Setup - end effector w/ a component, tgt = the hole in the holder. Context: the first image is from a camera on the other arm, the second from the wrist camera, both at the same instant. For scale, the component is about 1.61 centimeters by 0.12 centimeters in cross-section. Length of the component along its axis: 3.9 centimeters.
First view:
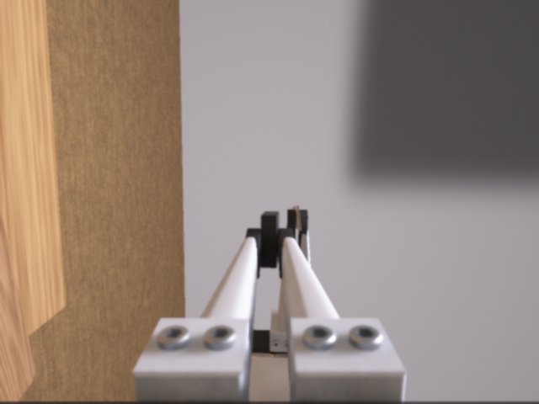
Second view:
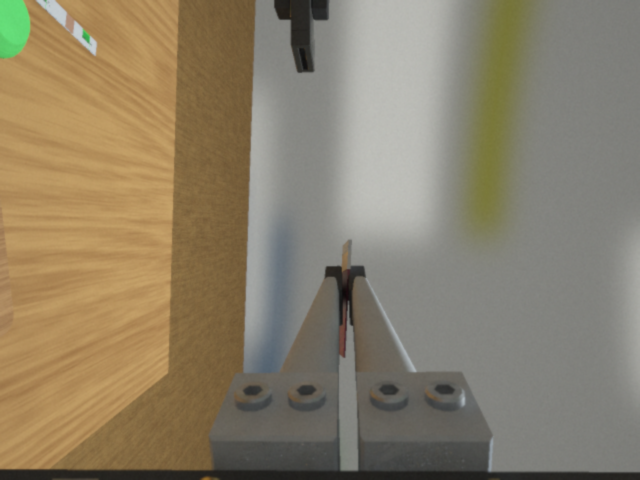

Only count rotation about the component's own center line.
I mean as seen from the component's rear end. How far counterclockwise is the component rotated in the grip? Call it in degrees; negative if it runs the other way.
-7
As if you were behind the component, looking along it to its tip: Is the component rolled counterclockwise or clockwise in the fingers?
clockwise
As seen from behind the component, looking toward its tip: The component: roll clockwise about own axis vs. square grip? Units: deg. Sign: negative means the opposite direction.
+7
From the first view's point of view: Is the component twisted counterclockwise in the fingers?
yes
